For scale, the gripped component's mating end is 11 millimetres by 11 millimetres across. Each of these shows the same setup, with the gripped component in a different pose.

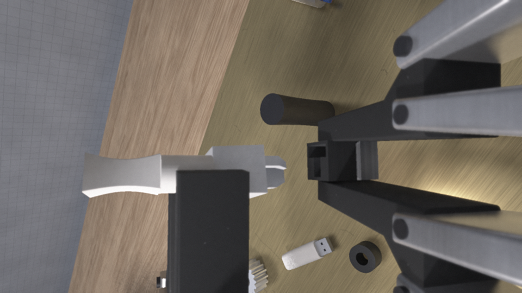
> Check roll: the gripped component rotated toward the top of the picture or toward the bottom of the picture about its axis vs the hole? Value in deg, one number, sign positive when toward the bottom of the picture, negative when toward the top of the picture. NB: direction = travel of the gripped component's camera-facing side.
-11

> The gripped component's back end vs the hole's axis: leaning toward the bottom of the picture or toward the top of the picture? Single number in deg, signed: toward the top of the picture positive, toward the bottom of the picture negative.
0

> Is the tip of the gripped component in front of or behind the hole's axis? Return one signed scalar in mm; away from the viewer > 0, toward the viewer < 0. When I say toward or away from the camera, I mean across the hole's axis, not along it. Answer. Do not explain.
6.7

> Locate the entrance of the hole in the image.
[317, 161]

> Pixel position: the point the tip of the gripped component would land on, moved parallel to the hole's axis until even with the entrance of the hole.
[308, 172]

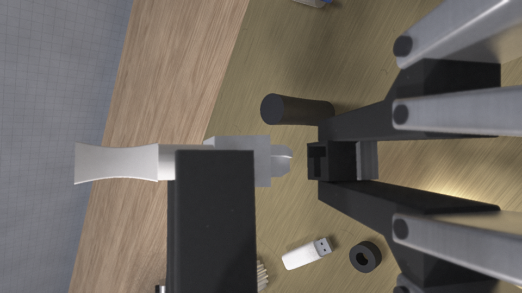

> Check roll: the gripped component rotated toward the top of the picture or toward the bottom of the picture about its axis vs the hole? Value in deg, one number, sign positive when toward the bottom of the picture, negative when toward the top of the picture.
0

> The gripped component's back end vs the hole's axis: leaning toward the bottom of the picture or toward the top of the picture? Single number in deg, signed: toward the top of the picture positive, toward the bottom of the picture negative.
0

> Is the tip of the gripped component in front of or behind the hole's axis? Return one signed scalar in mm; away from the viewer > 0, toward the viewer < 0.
0.0

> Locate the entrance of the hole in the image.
[317, 161]

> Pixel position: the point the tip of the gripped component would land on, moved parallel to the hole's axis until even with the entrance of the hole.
[317, 161]

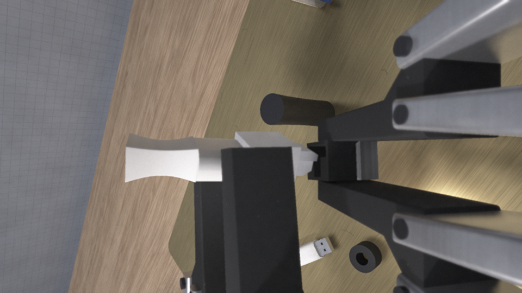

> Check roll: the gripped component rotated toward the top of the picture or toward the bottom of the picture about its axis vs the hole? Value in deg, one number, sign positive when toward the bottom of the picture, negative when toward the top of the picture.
21

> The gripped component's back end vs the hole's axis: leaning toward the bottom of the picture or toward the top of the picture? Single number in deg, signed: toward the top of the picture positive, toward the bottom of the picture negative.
2

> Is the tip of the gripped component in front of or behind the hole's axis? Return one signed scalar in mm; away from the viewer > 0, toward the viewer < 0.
3.4

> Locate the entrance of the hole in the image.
[317, 161]

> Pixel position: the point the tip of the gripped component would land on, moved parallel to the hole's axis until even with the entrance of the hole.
[312, 160]

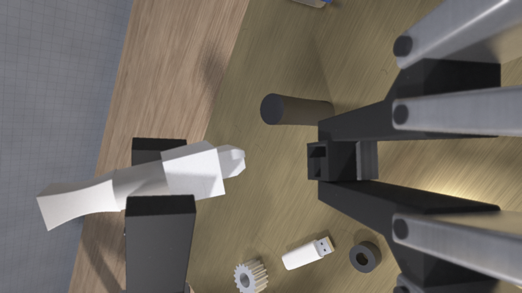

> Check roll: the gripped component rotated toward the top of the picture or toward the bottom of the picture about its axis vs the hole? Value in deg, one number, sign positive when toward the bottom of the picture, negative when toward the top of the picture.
13

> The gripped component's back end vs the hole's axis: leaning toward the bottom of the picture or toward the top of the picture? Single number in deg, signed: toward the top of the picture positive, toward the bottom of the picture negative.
-13

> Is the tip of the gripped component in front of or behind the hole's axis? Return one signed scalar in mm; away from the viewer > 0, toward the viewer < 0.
12.9

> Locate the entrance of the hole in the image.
[317, 161]

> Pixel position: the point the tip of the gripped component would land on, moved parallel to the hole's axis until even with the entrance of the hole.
[300, 157]

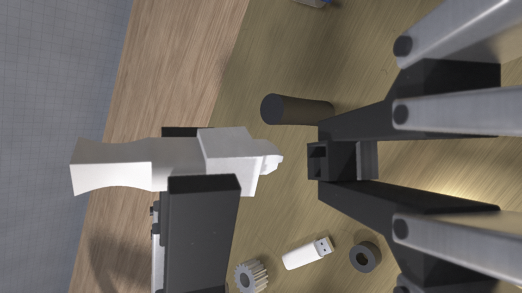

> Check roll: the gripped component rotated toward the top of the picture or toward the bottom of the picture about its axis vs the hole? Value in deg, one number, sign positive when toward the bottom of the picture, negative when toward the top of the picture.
36

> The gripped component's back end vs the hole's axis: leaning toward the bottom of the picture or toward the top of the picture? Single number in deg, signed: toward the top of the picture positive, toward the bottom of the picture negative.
-1

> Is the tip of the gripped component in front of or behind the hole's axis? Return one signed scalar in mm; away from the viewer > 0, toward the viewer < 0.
5.2

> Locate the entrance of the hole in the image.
[317, 161]

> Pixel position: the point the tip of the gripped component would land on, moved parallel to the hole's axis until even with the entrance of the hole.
[309, 158]

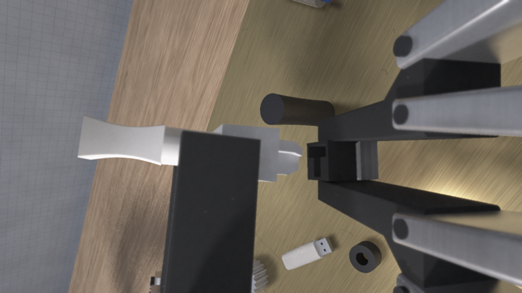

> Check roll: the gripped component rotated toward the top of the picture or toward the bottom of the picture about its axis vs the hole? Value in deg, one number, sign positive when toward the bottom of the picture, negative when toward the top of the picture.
-1

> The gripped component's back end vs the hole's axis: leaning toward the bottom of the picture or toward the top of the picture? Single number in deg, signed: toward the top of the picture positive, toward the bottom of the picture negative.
6

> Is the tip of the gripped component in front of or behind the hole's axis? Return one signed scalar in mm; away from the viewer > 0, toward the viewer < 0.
-4.4

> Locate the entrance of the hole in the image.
[317, 161]

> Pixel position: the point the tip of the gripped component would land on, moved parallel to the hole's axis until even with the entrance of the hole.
[323, 159]

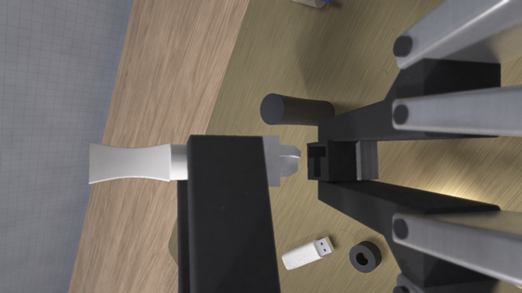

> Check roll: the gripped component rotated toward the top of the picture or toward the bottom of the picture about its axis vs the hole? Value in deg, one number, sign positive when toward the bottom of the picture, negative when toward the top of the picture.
0

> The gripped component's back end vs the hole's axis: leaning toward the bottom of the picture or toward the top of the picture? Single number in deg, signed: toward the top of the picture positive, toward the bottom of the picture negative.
0

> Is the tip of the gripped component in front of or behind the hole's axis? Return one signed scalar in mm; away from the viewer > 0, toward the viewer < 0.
0.1

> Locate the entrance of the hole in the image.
[317, 161]

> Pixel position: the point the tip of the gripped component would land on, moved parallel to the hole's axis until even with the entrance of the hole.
[316, 161]

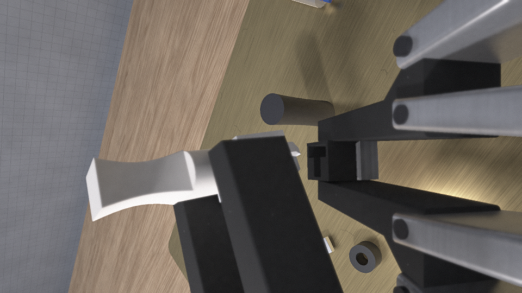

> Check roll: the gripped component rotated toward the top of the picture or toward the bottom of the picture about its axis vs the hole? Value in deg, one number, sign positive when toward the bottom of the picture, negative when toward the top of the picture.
-17

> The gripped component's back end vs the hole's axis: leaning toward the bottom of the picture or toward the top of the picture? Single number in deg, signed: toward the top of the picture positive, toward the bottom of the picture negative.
-6

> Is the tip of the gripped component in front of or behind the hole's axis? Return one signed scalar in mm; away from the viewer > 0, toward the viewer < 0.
0.0

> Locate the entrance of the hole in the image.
[317, 161]

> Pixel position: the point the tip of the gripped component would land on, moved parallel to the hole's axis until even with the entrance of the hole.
[317, 160]
